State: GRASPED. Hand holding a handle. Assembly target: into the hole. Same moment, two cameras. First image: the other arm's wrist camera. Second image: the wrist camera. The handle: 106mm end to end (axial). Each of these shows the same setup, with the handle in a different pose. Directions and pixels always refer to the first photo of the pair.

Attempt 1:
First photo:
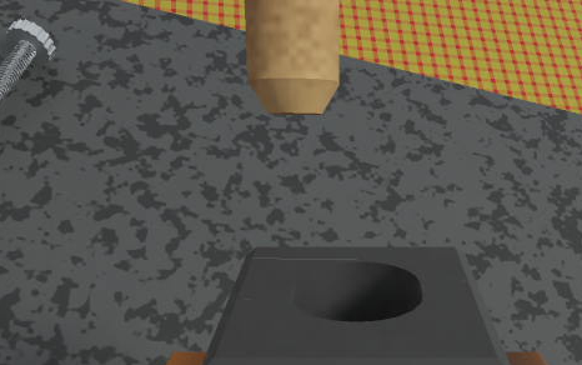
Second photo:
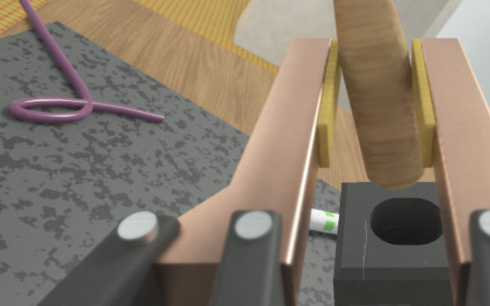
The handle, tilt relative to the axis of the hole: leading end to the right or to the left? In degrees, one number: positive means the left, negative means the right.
1

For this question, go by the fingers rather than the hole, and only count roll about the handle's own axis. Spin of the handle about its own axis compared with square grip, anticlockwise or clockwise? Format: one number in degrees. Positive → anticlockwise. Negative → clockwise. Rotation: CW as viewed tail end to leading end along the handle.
0

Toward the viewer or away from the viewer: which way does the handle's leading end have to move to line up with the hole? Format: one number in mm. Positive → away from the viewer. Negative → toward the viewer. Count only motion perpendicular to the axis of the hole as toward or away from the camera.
-4.0

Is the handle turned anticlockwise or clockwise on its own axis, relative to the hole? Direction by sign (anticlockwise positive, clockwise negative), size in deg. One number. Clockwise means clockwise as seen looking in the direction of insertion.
0
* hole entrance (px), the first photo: (356, 288)

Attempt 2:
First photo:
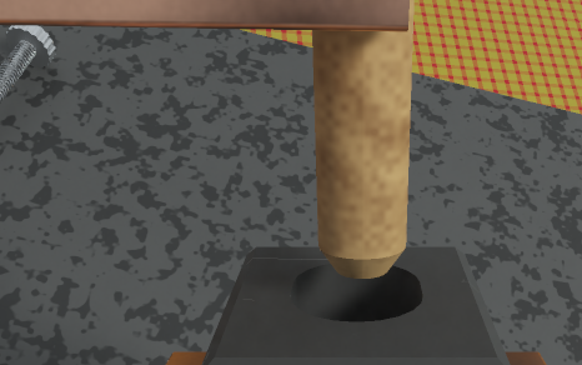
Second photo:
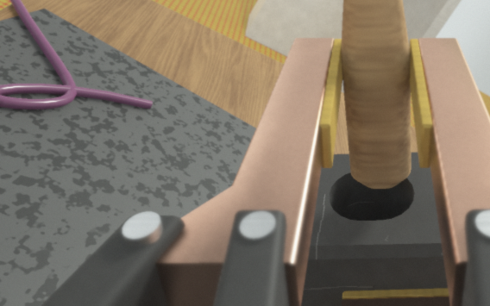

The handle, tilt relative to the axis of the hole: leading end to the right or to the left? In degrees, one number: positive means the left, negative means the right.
0

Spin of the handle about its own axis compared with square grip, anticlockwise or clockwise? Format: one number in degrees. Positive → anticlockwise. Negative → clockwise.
-1

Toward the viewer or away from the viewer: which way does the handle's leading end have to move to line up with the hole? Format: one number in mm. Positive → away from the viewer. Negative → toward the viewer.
2.9

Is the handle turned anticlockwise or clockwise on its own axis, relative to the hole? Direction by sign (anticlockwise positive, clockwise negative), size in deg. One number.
0
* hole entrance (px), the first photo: (356, 288)

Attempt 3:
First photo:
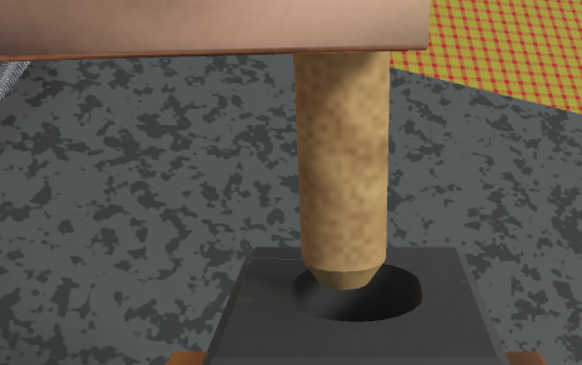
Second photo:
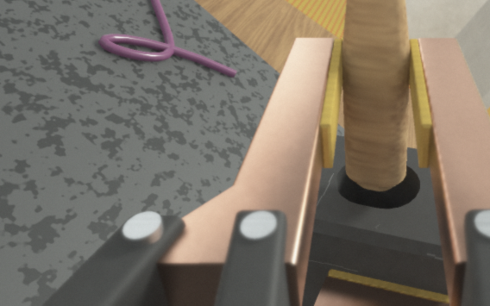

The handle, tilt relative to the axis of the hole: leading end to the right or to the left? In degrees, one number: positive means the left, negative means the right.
0

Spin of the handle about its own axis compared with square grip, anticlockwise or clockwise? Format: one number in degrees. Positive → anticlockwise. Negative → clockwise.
-15

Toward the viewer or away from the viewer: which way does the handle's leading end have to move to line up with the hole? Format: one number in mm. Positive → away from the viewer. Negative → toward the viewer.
-0.1

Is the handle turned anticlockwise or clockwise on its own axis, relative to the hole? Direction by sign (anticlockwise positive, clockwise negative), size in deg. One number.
0
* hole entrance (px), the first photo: (356, 288)
